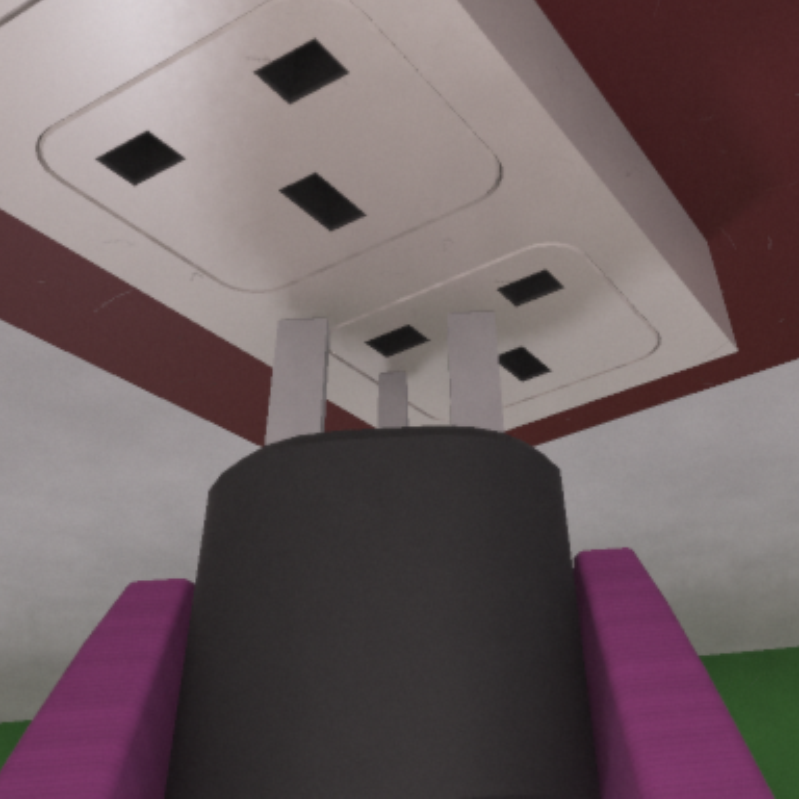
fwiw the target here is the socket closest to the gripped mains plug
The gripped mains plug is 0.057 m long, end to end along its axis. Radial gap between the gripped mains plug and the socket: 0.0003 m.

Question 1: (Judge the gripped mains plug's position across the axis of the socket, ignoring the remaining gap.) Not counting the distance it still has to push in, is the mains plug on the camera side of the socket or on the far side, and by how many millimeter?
On the camera side, 1.7 mm.
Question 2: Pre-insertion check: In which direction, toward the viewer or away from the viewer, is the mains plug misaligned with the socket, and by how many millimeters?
Toward the viewer, 1.7 mm
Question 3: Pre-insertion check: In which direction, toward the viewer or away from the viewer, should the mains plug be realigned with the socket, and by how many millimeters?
Away from the viewer, 1.7 mm
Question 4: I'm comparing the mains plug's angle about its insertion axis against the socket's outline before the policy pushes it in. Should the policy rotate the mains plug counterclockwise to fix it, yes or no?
Yes.
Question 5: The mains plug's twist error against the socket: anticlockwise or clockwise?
The twist error is clockwise.
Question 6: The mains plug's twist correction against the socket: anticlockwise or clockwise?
The twist correction is anticlockwise.
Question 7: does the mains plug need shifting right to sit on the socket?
yes
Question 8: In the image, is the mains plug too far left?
Yes
